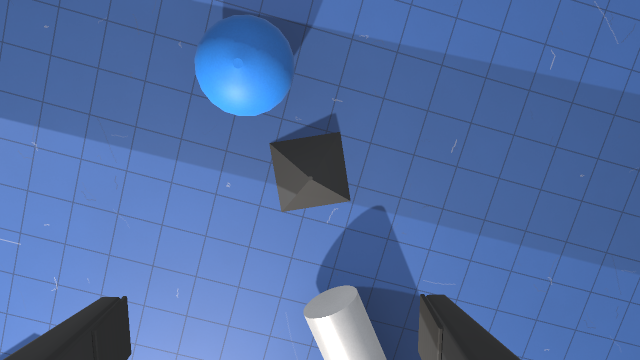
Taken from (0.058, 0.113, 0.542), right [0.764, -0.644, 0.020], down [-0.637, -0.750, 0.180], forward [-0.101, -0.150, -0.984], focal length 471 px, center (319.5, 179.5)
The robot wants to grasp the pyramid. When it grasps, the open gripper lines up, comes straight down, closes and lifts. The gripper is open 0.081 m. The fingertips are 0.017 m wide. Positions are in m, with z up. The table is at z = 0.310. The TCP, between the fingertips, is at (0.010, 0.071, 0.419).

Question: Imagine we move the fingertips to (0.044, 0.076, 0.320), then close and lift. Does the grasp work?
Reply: No

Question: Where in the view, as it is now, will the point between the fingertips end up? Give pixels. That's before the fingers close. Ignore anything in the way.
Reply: (337, 173)
